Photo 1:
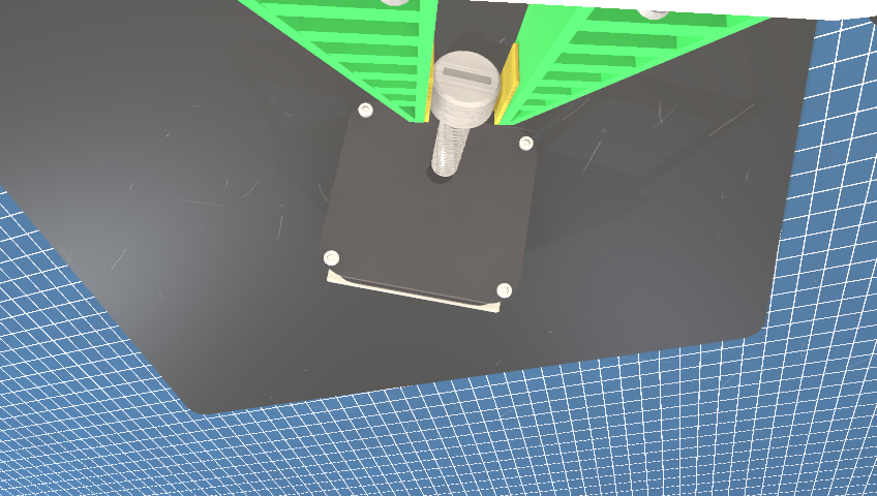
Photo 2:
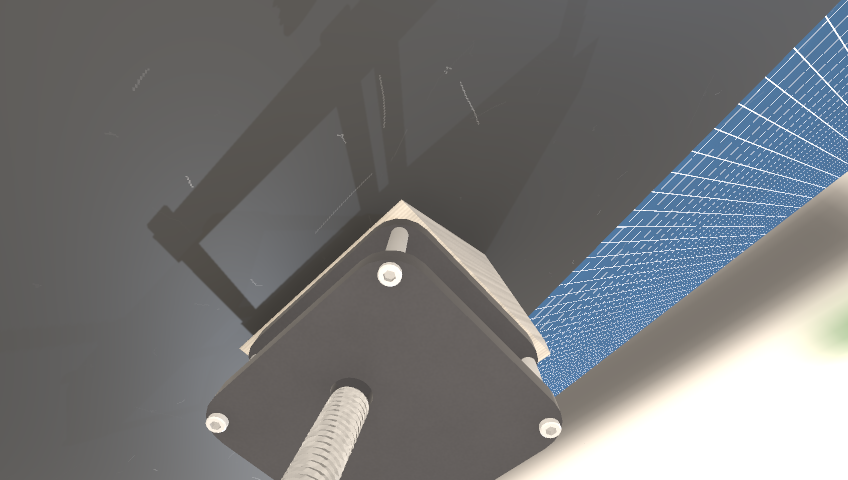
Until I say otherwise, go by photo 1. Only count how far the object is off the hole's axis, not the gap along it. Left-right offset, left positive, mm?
-1.1 mm
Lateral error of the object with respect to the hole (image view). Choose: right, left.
Right
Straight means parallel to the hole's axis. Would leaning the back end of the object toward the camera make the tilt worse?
No
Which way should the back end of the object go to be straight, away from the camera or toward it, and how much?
Toward the camera, 10 degrees.
